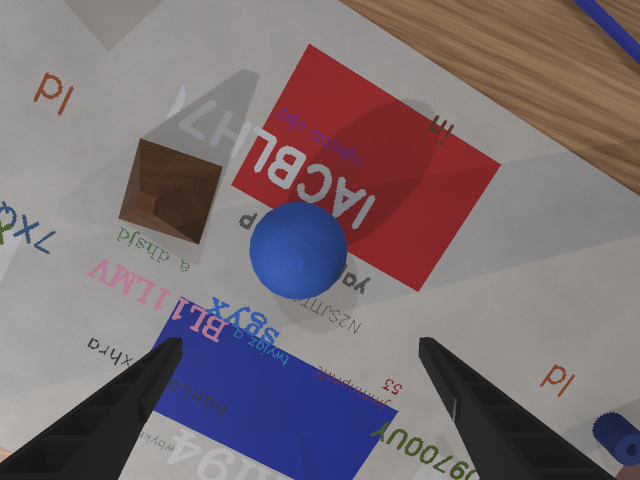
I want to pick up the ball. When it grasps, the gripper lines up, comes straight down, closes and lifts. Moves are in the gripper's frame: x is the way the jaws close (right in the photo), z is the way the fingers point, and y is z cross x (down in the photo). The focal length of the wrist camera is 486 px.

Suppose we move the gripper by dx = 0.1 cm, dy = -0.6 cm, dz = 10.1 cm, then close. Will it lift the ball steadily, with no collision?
Yes.

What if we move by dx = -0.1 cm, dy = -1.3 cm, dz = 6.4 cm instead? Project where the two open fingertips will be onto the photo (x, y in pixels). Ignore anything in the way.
(213, 256) and (384, 258)

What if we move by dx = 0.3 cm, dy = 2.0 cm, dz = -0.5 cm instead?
(192, 411) and (428, 410)

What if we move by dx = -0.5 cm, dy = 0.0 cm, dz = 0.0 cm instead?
(167, 346) and (403, 346)

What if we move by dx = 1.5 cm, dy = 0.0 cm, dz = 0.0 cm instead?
(231, 346) and (466, 346)

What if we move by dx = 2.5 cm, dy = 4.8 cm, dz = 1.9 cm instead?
(267, 443) and (464, 442)

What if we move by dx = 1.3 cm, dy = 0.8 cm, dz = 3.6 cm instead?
(240, 327) and (429, 327)

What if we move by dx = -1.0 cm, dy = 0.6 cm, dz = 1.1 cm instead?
(163, 350) and (382, 350)
